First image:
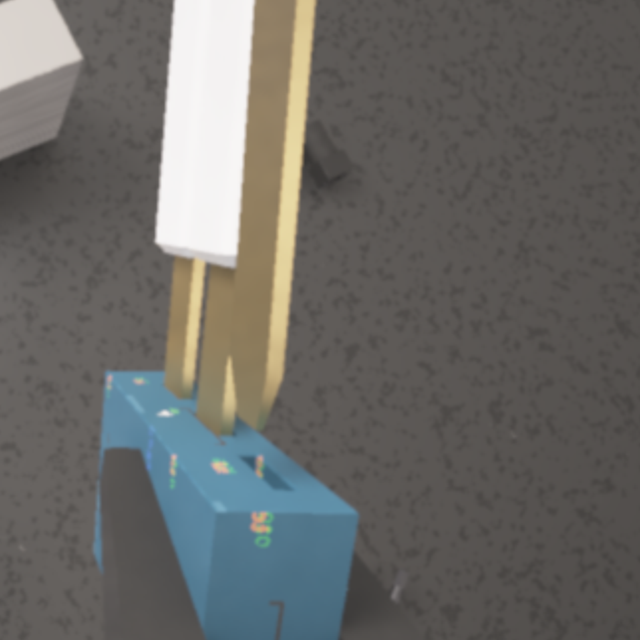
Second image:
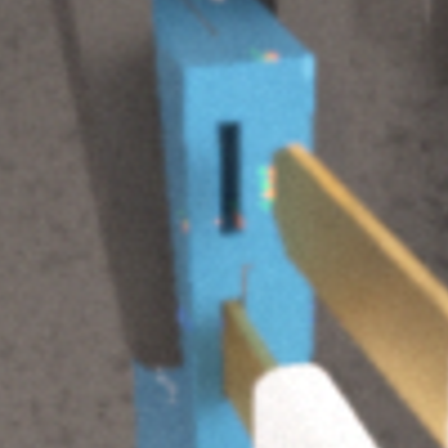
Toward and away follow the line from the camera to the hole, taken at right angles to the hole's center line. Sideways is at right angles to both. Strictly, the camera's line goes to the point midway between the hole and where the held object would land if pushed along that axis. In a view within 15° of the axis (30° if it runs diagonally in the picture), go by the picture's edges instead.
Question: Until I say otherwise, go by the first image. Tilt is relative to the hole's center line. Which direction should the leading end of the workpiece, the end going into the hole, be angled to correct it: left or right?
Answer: left

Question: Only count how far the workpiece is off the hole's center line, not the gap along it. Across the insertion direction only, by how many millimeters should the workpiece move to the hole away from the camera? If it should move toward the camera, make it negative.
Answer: +4 mm

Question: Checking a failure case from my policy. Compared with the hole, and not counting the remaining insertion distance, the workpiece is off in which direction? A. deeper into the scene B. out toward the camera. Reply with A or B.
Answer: B

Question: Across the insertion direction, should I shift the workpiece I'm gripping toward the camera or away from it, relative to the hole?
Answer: I should shift it away from the camera.

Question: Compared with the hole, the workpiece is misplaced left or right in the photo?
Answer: Left

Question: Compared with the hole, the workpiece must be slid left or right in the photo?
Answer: Right

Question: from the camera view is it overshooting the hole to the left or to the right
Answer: to the left
